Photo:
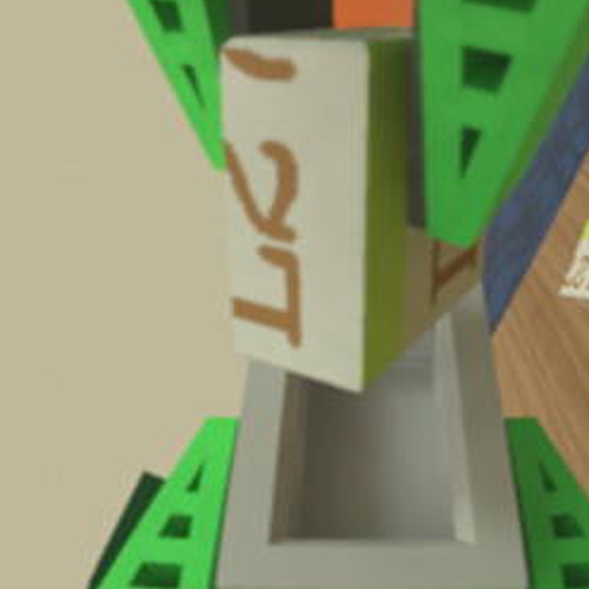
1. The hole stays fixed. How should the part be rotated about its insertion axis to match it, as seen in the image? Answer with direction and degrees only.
counterclockwise 29 degrees

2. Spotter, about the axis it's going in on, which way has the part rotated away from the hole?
Clockwise

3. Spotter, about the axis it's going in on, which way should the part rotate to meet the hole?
Counterclockwise

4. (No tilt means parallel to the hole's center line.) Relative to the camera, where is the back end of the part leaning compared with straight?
Away from the camera

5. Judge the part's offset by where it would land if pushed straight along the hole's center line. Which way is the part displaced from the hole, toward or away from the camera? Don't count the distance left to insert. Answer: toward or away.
away
